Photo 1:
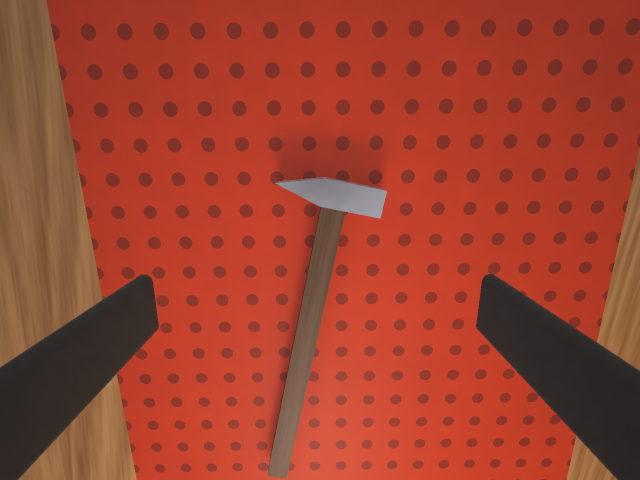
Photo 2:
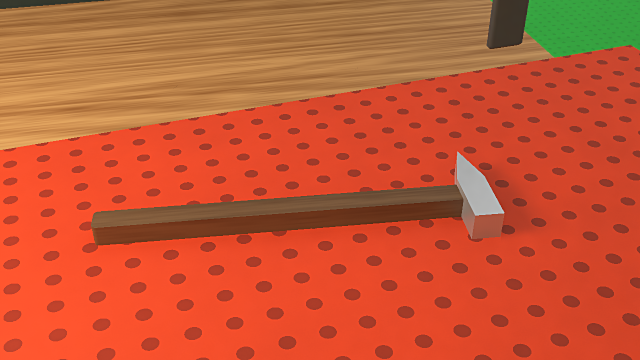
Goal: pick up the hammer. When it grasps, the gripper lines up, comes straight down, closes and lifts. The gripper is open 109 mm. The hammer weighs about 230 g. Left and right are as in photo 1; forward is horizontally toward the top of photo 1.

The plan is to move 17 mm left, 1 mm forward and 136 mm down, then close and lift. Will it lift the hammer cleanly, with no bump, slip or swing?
No.
